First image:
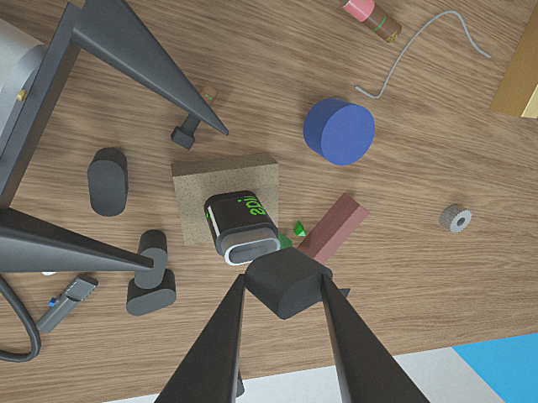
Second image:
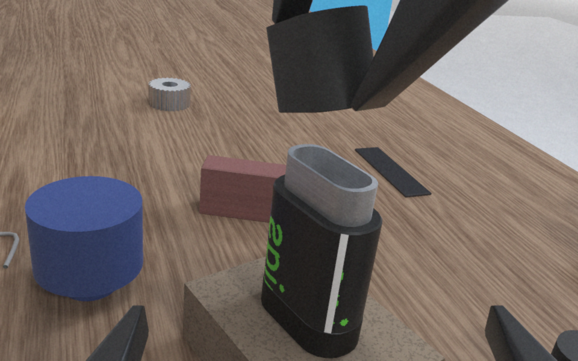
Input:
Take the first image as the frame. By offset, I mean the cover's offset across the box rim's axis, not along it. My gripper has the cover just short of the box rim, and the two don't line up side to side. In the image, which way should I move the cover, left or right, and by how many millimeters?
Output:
Left, 6 mm

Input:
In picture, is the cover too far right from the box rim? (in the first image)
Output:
Yes

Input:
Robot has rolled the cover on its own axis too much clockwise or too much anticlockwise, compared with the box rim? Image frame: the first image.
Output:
clockwise

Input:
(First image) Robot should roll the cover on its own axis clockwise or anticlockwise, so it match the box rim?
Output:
anticlockwise

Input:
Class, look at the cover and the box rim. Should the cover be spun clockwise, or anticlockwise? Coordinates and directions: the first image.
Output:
anticlockwise

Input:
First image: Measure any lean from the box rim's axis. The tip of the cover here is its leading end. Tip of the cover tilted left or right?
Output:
Left

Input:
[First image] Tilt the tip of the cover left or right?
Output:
Right

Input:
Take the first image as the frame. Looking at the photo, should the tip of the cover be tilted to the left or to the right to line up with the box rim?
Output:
To the right.

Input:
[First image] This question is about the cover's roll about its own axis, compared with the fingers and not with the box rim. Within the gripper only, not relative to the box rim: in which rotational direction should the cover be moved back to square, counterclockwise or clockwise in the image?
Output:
Counterclockwise
